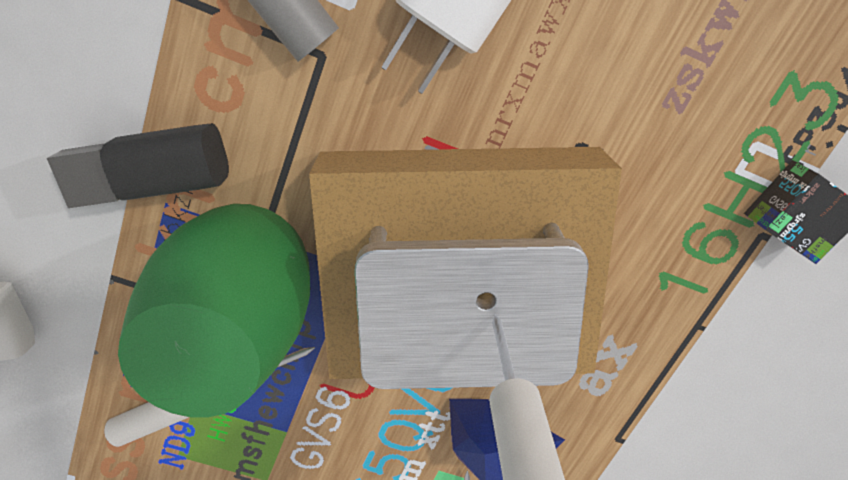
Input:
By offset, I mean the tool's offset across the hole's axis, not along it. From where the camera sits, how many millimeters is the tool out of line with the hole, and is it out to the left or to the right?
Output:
2 mm, to the right
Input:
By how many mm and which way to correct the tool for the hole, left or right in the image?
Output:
2 mm left
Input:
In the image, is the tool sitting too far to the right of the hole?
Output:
Yes
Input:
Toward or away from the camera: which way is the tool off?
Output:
Away from the camera
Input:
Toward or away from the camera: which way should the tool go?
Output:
Toward the camera
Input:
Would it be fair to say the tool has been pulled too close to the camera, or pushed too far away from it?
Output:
pushed
